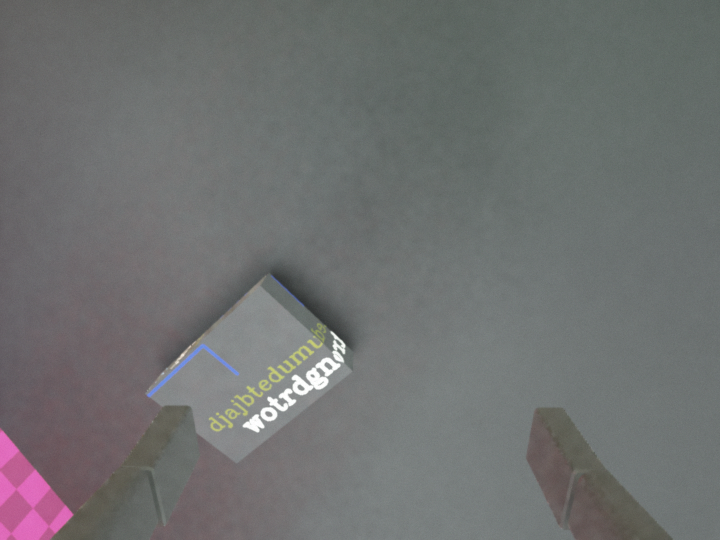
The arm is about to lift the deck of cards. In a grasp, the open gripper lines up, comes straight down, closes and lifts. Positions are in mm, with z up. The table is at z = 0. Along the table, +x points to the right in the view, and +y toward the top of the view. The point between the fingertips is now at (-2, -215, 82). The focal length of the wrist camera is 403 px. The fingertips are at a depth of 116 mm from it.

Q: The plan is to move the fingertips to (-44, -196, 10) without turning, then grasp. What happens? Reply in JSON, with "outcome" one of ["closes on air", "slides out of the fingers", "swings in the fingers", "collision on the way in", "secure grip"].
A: {"outcome": "slides out of the fingers"}

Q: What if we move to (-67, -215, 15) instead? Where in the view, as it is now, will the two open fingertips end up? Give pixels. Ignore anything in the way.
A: (109, 323) and (324, 324)

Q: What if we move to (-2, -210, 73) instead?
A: (205, 398) and (520, 399)
